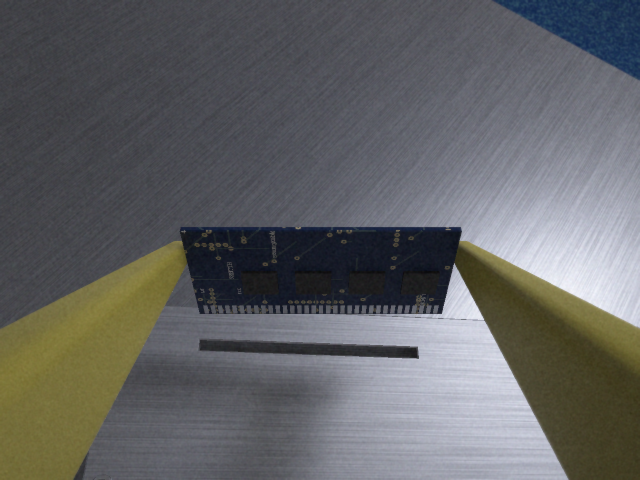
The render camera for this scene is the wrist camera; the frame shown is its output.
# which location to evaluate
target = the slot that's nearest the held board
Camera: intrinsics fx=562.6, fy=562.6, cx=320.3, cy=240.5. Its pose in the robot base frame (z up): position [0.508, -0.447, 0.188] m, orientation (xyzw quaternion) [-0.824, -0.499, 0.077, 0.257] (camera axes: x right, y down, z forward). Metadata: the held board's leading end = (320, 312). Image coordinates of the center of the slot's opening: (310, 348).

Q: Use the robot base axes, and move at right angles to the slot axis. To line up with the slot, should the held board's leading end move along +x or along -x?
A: +x
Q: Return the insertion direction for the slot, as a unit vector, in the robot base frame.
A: [0.00, 0.00, -1.00]
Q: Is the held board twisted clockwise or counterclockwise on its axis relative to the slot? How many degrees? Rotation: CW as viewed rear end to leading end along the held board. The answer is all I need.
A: clockwise, 1°
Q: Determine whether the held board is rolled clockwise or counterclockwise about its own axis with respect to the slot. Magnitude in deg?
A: clockwise, 1°
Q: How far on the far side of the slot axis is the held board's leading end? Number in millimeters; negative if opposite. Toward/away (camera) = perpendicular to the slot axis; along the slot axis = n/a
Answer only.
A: 2
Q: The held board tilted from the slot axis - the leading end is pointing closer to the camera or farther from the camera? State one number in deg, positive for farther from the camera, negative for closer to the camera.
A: -12
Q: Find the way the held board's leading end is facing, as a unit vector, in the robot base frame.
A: [0.29, -0.02, -0.96]
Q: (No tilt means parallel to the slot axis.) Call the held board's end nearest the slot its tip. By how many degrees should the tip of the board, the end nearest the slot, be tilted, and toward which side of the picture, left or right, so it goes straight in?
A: 11° to the left
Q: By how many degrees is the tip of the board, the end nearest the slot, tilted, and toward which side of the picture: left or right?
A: 11° to the right
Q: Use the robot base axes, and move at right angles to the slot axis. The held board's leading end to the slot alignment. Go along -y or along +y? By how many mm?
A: -y, 1 mm
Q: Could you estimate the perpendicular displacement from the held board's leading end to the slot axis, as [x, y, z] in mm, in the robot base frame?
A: [1.8, -1.1, 0.0]
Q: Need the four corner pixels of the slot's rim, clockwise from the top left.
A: (199, 339), (416, 347), (417, 357), (198, 349)
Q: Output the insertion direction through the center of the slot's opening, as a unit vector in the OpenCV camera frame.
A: [-0.13, 0.50, 0.86]
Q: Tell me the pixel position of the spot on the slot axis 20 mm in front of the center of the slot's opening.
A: (318, 325)
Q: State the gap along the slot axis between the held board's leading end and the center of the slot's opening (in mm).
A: 25 mm
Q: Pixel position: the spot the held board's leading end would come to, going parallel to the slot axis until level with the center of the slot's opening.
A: (310, 342)
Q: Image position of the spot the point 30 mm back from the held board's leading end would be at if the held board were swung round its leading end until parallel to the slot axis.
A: (337, 262)
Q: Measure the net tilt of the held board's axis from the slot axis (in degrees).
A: 17°
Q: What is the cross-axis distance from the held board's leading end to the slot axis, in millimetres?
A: 2 mm
